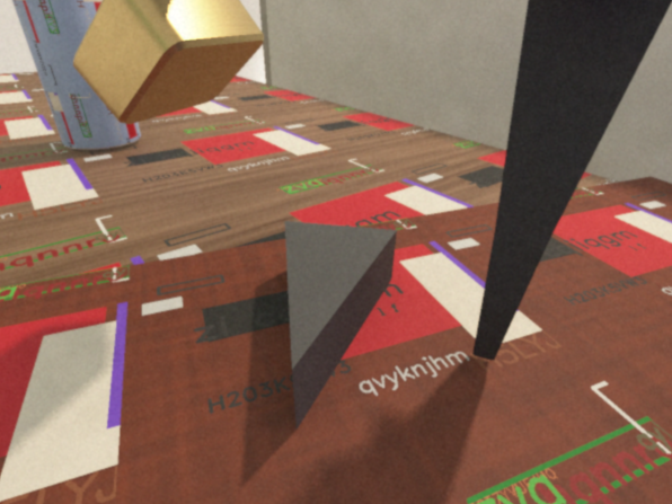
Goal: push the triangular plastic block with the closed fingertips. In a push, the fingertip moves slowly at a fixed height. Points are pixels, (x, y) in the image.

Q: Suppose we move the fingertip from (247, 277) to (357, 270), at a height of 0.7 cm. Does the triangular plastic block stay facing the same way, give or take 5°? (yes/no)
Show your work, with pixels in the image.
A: In the image, it goes mostly right.
The center of mass is at (328, 286). Projected to the push's height, it's at (328, 299).
The push's line passes above the center of mass.
Pushing right, above the center of mass, turns it clockwise.
Answer: no
